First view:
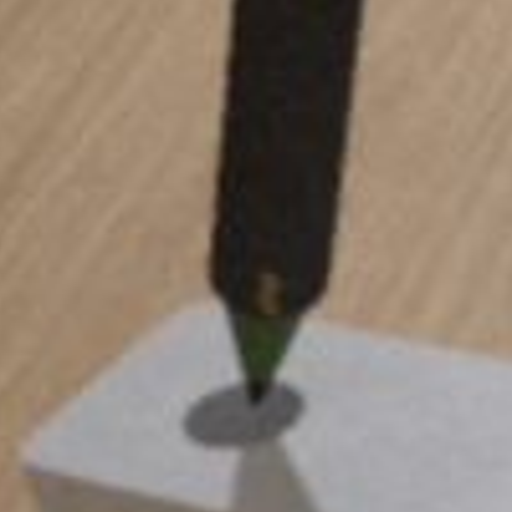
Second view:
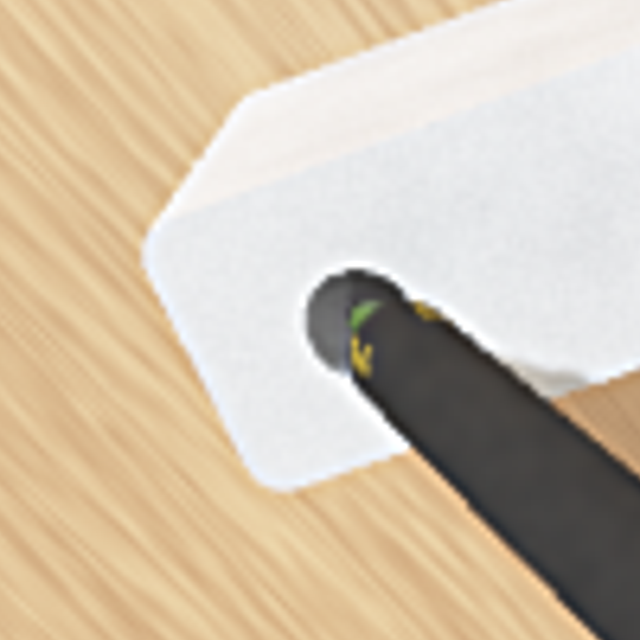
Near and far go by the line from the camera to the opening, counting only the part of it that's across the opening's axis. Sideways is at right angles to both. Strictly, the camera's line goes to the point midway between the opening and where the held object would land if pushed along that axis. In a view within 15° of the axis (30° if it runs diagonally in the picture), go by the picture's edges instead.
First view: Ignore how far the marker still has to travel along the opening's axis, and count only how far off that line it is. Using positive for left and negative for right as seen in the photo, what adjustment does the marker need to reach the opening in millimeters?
+1.4 mm
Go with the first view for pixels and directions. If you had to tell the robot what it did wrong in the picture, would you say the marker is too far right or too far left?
I'd say it's too far right.
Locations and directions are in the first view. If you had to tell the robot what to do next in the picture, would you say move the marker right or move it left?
I'd say move it left.
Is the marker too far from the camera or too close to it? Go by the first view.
Too far from the camera, by 1.4 mm.
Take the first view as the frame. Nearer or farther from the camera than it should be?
farther
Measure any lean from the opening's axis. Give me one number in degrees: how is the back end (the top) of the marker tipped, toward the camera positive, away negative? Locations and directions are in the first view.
+18.5°
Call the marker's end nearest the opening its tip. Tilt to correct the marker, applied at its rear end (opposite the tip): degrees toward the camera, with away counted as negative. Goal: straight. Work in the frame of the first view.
-18.5°
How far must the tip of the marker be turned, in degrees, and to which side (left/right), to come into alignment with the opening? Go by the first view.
11.4 degrees, right
